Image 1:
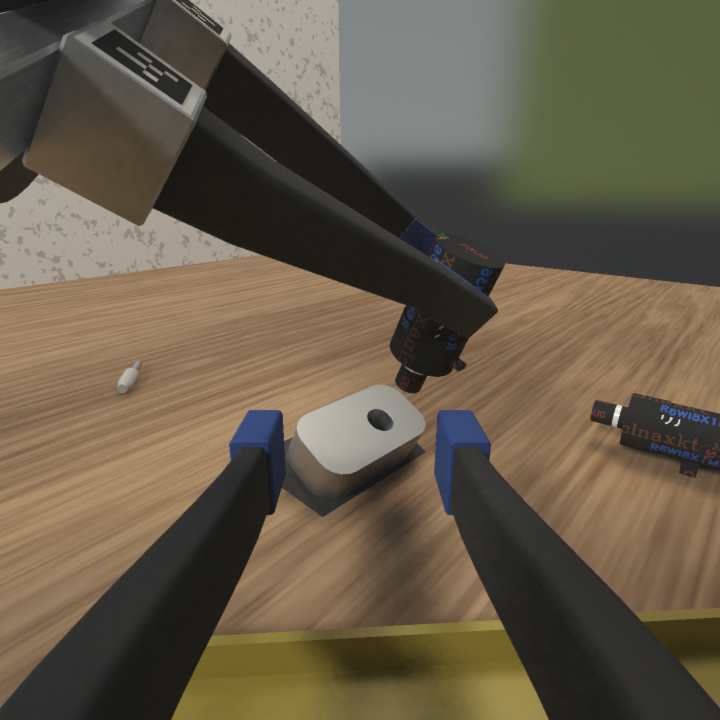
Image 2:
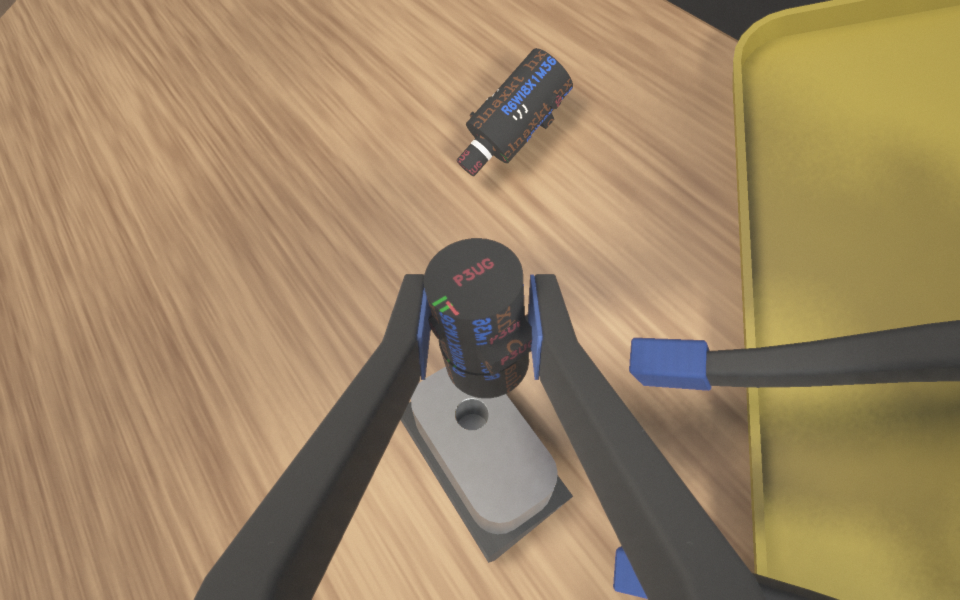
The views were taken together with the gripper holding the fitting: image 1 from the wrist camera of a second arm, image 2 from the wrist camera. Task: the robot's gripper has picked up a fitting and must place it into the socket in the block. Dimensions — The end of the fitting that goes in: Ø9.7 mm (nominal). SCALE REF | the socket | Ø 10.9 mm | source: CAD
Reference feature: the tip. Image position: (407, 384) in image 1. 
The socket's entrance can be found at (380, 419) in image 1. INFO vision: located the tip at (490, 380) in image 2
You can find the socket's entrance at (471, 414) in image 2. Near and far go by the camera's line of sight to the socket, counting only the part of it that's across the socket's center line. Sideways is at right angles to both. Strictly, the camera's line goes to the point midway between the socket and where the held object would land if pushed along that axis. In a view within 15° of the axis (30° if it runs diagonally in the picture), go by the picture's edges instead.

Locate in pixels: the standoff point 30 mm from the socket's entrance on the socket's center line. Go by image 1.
(408, 365)
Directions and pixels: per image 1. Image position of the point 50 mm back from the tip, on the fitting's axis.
(467, 256)
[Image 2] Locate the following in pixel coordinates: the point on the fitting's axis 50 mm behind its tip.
(474, 282)
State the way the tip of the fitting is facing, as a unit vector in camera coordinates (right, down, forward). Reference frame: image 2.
[0.09, 0.55, 0.83]
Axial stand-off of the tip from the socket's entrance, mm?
25.9 mm
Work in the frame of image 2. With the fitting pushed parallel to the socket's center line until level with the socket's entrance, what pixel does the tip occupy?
(489, 414)
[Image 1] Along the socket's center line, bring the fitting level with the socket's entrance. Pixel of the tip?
(382, 431)
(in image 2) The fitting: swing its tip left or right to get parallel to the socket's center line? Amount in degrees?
Left, 5.2°
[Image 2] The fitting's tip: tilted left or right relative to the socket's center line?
Right
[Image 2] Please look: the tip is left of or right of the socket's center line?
Right
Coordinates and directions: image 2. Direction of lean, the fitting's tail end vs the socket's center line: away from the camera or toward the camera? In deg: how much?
Away, 0.1°
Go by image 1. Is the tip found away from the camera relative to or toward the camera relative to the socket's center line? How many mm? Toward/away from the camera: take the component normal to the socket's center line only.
Toward, 5.1 mm
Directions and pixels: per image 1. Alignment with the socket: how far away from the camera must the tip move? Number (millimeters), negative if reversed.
5.1
